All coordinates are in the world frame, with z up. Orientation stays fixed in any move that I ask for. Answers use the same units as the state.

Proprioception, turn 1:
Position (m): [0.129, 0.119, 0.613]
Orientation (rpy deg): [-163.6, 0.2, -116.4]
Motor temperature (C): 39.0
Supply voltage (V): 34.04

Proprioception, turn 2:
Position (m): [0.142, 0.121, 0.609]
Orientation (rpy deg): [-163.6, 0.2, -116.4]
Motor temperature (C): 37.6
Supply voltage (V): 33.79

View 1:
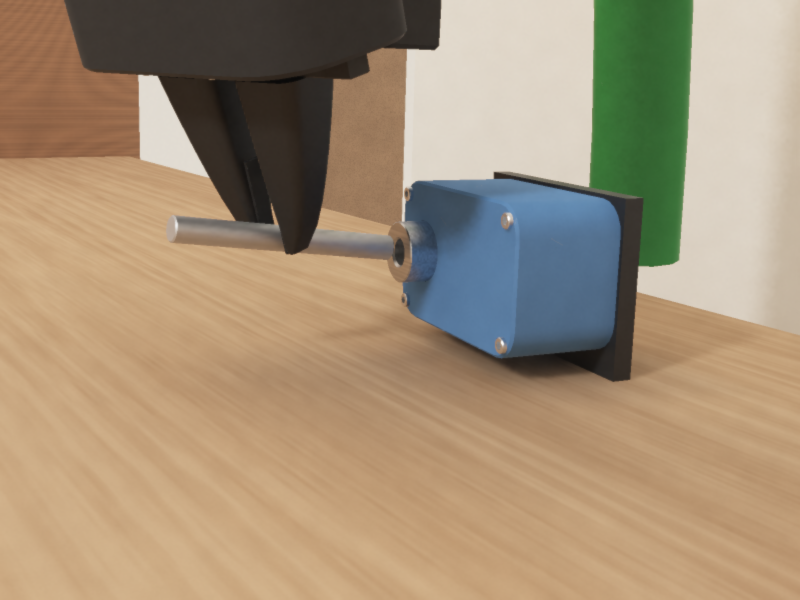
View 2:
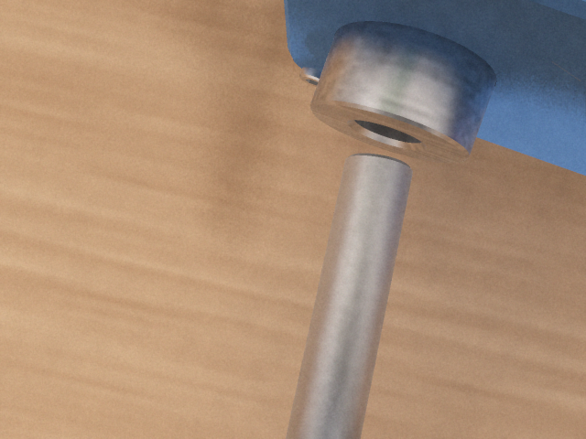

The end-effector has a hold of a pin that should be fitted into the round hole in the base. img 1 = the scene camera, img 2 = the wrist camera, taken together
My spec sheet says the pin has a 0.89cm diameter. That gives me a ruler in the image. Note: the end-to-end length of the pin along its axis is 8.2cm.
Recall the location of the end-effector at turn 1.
[0.129, 0.119, 0.613]
